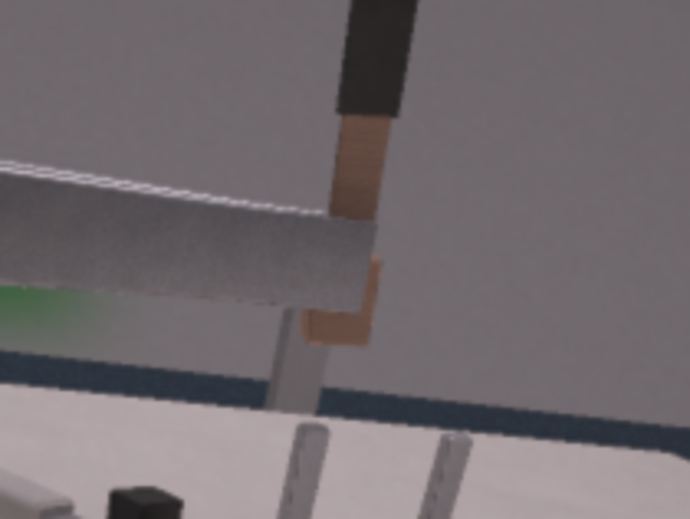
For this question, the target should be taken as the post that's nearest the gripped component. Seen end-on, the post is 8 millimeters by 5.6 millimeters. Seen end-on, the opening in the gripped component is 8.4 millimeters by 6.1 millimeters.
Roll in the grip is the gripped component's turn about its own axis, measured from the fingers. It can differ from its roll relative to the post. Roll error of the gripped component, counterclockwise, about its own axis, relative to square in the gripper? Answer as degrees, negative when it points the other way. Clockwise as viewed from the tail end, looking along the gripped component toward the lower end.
0
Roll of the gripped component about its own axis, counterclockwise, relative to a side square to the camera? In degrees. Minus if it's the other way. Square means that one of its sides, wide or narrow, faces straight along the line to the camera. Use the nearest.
13
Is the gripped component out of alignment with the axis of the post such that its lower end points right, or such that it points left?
Right
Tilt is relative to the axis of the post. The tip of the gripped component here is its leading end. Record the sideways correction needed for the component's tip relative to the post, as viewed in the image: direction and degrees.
Left, 4°
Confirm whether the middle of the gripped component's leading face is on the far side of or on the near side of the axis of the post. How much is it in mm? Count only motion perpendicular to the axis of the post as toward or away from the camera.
Unclear from this view: probably between 13.0 mm to the near side and 5.0 mm to the far side. A closer look or another angle would help.
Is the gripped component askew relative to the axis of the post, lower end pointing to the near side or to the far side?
Far side
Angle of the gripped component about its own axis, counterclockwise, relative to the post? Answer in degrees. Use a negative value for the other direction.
-19
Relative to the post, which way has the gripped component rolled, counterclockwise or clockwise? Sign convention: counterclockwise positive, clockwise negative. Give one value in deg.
-19
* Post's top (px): (314, 423)
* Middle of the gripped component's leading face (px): (332, 339)
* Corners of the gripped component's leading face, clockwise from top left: (298, 330), (358, 333), (368, 347), (306, 344)
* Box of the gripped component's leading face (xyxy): [298, 330, 368, 347]
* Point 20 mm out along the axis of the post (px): (333, 340)
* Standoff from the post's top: 20.7 mm
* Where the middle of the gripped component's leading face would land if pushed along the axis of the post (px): (313, 426)
